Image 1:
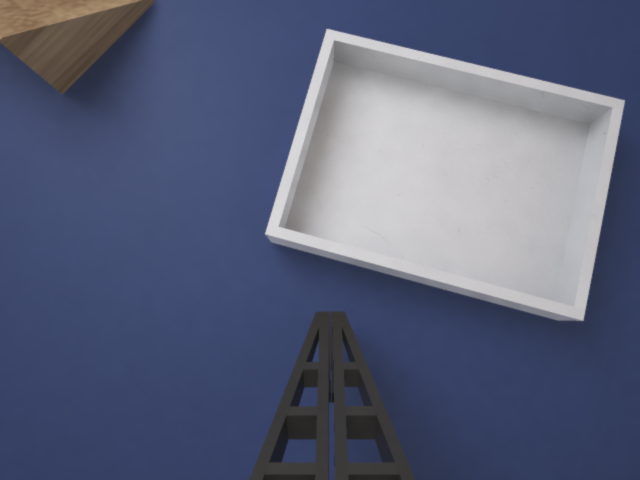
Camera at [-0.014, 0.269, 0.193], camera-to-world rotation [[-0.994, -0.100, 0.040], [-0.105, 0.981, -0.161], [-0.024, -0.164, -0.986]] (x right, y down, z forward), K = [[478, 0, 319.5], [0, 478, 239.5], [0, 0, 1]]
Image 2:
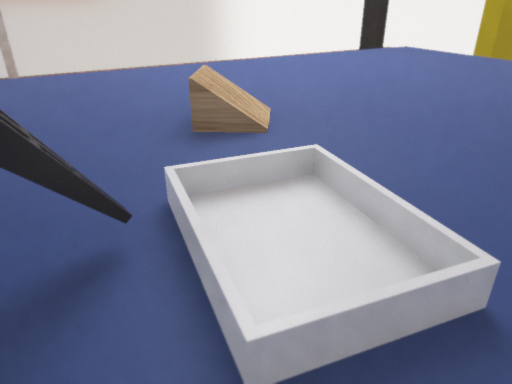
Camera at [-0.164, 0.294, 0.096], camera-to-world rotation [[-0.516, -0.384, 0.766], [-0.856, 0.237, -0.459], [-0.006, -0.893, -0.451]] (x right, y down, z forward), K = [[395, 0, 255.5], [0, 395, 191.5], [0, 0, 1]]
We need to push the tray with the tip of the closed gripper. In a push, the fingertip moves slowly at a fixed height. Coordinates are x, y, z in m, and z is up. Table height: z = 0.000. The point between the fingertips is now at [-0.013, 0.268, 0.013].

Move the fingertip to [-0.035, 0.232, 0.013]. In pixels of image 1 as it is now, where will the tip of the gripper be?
[395, 227]

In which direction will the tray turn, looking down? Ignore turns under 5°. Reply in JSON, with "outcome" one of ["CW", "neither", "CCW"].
{"outcome": "neither"}

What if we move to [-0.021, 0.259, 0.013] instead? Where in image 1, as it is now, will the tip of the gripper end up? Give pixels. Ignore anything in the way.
[353, 295]

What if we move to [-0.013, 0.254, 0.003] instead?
[334, 280]

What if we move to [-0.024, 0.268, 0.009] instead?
[358, 319]

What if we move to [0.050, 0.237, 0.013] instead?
[173, 219]
